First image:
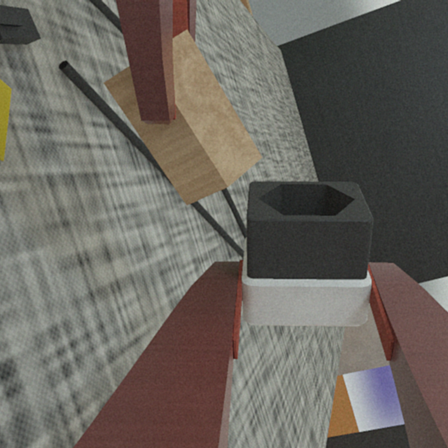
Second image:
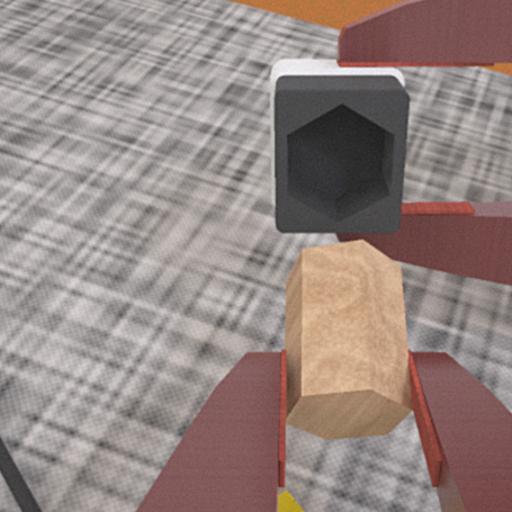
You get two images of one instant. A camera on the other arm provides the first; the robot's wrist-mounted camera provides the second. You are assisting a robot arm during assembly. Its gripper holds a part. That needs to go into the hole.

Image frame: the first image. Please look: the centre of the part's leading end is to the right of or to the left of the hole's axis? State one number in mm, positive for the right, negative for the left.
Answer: -25.8

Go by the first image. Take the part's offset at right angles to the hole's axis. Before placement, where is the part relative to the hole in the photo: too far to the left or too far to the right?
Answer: It's too far to the left.

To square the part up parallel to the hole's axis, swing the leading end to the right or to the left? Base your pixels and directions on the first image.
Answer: left

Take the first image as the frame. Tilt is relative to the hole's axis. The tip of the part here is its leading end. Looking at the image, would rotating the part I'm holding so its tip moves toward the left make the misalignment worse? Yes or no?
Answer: No

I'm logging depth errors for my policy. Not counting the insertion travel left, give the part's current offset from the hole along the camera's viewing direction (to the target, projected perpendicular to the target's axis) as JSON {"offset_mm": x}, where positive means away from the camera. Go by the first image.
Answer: {"offset_mm": -1.0}

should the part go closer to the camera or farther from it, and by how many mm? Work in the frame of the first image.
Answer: farther from the camera, 1.0 mm

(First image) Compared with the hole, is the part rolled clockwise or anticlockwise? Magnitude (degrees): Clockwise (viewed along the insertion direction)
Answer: clockwise, 16°

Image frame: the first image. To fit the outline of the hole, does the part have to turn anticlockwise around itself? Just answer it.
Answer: yes
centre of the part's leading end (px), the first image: (221, 176)
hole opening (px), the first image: (306, 198)
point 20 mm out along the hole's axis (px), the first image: (309, 133)
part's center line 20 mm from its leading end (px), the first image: (184, 117)
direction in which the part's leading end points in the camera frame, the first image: [0.50, 0.78, 0.38]
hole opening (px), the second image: (339, 165)
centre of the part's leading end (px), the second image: (342, 274)
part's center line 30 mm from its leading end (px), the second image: (345, 381)
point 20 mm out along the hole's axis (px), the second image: (345, 192)
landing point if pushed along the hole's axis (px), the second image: (340, 262)
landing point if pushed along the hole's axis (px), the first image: (221, 199)
